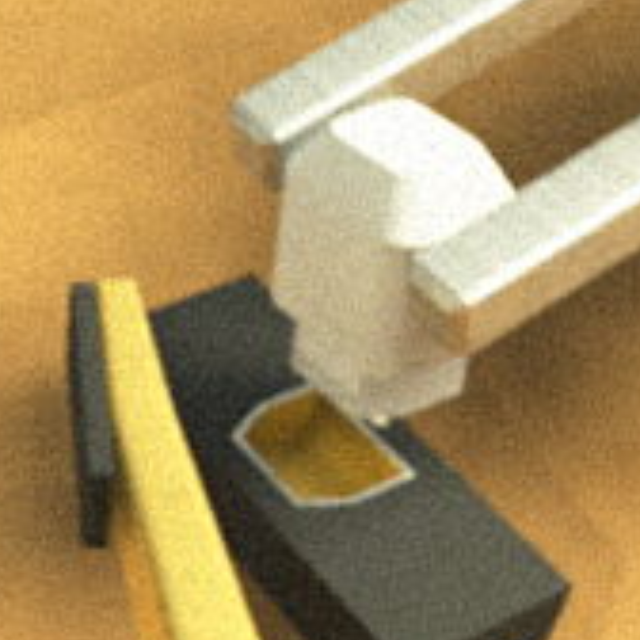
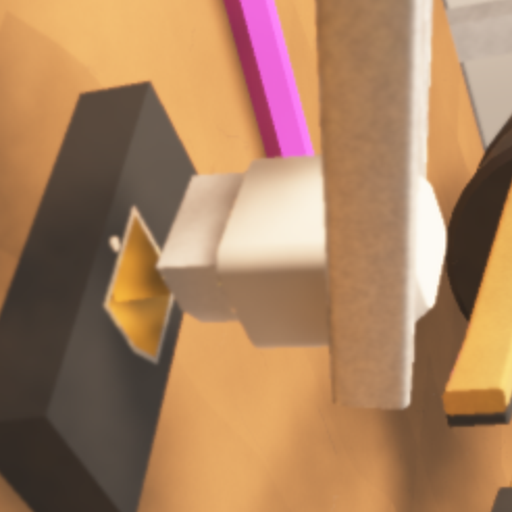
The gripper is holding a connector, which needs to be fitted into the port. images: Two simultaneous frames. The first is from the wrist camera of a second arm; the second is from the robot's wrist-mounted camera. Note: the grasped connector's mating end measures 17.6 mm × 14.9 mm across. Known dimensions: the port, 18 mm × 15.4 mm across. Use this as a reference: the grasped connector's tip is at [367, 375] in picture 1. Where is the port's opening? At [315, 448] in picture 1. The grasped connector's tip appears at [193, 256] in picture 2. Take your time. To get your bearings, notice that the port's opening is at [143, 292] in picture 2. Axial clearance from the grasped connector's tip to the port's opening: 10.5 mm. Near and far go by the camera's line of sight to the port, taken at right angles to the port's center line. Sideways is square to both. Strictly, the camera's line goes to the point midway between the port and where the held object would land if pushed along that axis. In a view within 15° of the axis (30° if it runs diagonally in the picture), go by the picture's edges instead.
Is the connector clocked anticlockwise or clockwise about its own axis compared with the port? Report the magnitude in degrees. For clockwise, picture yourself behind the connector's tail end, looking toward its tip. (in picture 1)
0°
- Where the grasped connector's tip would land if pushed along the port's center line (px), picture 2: [126, 265]
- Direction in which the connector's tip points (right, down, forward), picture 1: [0.03, 0.78, 0.63]
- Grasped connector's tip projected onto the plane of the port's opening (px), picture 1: [351, 432]
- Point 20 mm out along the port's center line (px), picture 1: [345, 335]
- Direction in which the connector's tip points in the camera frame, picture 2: [-0.95, 0.04, 0.30]

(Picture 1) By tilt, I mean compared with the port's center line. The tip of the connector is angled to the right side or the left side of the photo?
It is angled to the right side.

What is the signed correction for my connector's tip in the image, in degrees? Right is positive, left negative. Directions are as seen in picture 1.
-5°
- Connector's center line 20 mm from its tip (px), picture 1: [388, 245]

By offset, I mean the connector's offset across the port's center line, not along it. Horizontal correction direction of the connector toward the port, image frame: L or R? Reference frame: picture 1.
L

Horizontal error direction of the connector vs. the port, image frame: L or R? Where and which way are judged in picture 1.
R
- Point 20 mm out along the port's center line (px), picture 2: [270, 275]

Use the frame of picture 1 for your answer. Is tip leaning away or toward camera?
toward

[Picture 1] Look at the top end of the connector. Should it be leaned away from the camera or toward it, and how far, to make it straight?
Toward the camera, 4 degrees
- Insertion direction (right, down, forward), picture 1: [-0.03, 0.72, 0.70]
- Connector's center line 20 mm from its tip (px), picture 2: [324, 249]

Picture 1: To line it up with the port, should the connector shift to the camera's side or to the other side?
the camera's side

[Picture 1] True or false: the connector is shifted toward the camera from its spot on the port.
False

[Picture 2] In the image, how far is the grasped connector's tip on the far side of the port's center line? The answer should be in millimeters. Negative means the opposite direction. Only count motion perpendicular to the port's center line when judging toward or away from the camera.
-4.4

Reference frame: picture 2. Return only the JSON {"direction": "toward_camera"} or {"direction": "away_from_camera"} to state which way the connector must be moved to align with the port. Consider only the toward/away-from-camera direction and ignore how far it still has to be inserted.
{"direction": "away_from_camera"}

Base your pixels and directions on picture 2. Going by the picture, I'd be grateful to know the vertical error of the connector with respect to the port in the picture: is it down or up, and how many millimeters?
Up, 4.2 mm

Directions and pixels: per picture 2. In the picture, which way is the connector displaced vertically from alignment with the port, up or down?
Up

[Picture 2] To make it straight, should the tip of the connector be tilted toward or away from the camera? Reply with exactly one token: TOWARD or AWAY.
TOWARD

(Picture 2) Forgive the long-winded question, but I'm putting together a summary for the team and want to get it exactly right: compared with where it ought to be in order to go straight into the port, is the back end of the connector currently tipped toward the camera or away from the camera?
Toward
